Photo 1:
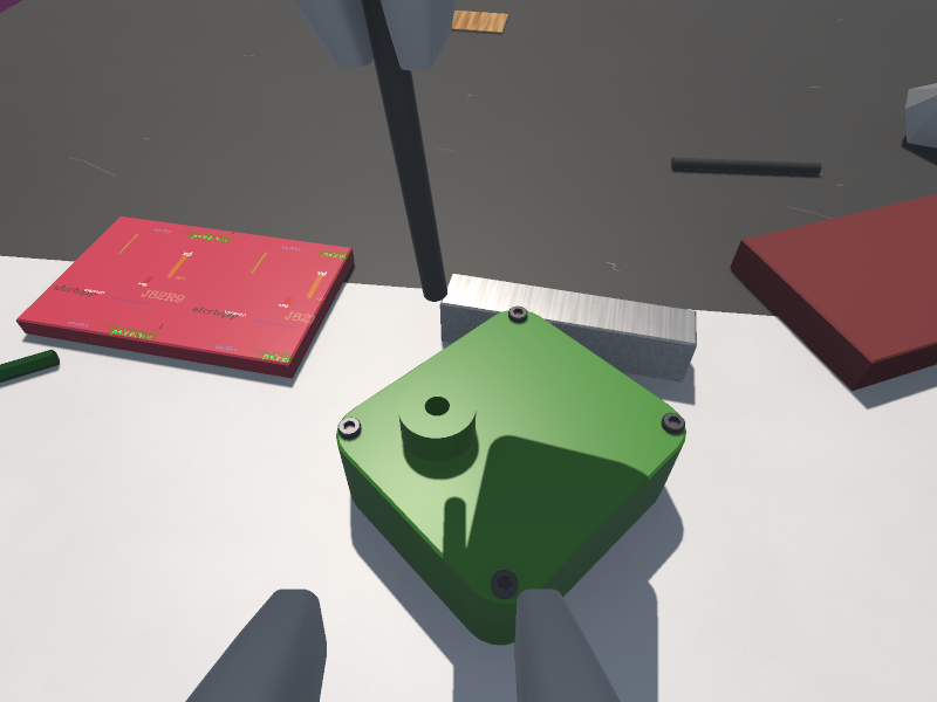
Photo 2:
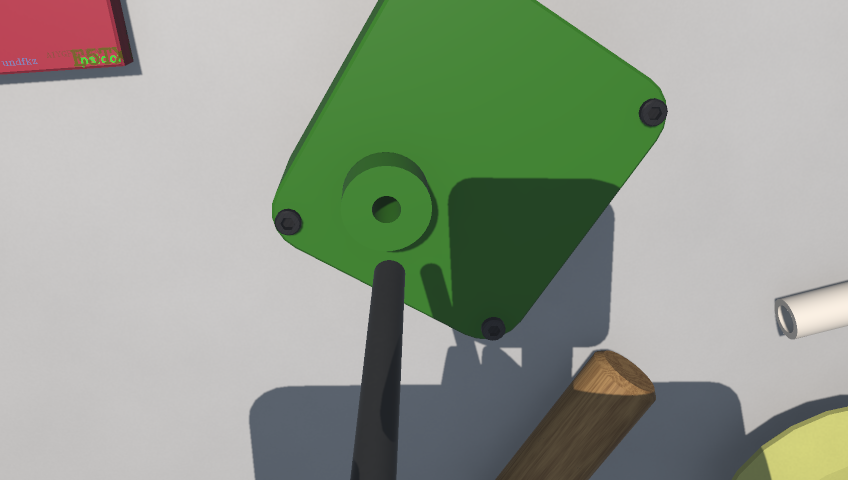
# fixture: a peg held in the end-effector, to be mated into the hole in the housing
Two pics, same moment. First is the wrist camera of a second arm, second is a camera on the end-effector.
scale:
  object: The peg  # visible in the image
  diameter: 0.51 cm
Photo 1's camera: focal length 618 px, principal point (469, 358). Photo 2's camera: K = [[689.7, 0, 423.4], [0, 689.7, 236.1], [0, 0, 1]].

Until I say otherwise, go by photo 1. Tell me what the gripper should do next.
Swing the peg's tail end 6° right and 5° to the far side, pivoting on its tip. Shift the peg 0.8 mm left and 2.3 mm to the near side. Then slide it straight in.
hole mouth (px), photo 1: (437, 406)
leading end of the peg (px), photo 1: (435, 292)
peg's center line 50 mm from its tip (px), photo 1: (390, 52)
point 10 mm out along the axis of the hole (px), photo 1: (435, 379)
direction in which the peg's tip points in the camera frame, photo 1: [0.08, 0.60, 0.80]
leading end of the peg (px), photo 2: (389, 273)
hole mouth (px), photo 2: (386, 209)
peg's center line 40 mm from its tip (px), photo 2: (374, 468)
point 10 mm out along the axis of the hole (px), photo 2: (387, 227)
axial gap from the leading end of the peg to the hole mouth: 35.1 mm
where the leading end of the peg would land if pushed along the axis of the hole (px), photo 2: (386, 198)
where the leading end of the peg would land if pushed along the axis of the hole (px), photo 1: (440, 398)
